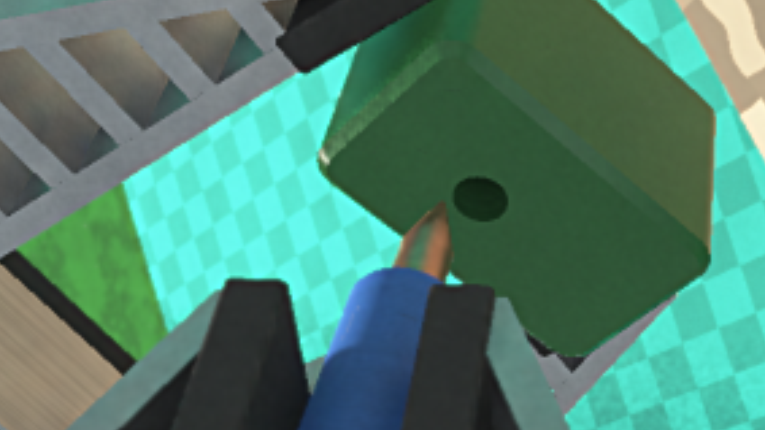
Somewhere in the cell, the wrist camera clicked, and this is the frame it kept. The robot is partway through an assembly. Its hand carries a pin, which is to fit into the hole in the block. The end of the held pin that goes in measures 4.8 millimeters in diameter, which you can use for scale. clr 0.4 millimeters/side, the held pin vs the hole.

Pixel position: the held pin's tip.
[442, 203]
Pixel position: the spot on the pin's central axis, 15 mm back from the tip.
[408, 307]
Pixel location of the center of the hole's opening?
[480, 199]
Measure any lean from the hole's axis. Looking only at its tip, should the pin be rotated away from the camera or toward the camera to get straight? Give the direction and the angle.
Toward the camera, 2°
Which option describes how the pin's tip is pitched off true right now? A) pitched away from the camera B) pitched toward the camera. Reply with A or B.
A
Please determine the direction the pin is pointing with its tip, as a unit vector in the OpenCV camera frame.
[0.10, -0.66, 0.74]
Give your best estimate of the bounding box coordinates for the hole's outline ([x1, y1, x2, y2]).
[452, 176, 508, 221]
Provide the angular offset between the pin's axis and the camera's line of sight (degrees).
37
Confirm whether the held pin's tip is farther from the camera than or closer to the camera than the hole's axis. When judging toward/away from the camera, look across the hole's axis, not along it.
Closer
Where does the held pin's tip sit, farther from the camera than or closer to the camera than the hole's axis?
Closer
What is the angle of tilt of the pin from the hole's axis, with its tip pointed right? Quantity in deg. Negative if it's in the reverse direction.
2
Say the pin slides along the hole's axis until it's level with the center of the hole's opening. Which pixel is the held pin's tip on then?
[459, 135]
